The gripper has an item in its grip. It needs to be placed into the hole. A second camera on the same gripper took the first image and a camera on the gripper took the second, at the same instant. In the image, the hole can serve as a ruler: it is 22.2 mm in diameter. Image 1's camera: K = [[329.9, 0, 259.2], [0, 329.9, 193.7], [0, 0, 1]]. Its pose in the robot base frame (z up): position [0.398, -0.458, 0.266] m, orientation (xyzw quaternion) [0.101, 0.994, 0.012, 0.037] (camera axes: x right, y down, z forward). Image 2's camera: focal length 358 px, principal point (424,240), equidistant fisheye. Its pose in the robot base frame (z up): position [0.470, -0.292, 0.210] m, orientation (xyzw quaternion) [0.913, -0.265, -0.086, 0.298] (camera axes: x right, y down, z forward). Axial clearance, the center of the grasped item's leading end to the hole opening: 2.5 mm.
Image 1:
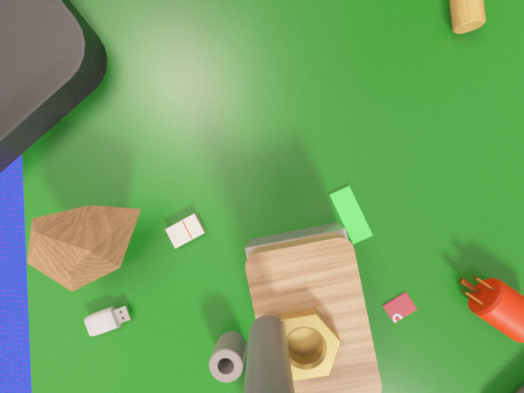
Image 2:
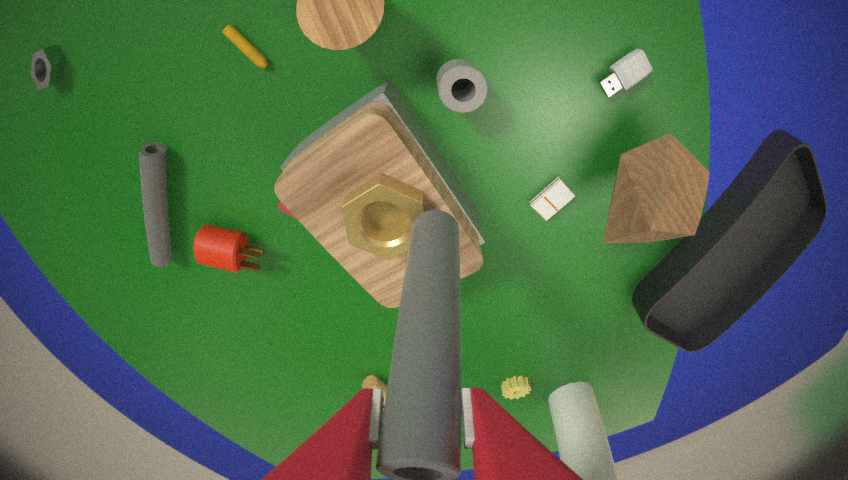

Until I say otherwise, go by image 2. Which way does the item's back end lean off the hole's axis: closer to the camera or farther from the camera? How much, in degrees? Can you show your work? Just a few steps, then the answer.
If it were straight, the item would be seen about 35° from end-on
It's seen about 35° from end-on
Its back end leans 35 - 35 = 0°
Answer: 0 deg
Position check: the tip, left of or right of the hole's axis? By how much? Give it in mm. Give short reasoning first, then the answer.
Tip at (435,230), hole at (383,225)
Gap along the axis ≈ 2.5 mm
Pushed straight in, it lands at (435,226)
Its miss has a component of 51.4 px right
Scale that way ≈ 2.14 px/mm
Offset = 51.4 / 2.14 = 24.0 mm
Answer: 24.0 mm right
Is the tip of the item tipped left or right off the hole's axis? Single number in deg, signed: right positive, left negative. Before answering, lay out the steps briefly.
Tip at (435,230)
50 mm back along its center line: (430,310)
If it were straight, that would be at (438,310)
The difference has a component of 8.9 px left
At about 2.82 px/mm, that's 8.9 / 2.82 = 3.2 mm
Its back end leans asin(3.2 / 50) = 4° that way, so its tip points right
Answer: 4
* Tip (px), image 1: (267,333)
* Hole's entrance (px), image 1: (304,348)
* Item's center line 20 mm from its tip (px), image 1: (268,350)
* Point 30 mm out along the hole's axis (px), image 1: (308,377)
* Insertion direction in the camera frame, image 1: [0.07, -0.03, 1.00]
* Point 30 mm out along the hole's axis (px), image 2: (377,266)
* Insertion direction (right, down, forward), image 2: [0.00, -0.59, 0.81]
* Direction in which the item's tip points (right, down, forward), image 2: [0.06, -0.59, 0.80]
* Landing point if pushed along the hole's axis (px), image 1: (267,331)
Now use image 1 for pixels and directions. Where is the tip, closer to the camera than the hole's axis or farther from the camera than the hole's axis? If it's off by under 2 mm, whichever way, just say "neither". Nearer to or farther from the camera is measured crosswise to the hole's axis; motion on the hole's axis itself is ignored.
Closer
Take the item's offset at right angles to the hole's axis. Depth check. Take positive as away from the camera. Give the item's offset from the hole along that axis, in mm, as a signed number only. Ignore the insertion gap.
-9.9
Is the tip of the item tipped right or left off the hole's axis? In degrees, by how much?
3 deg left
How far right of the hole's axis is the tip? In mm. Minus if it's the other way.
-21.8
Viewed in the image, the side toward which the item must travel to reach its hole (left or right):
Right
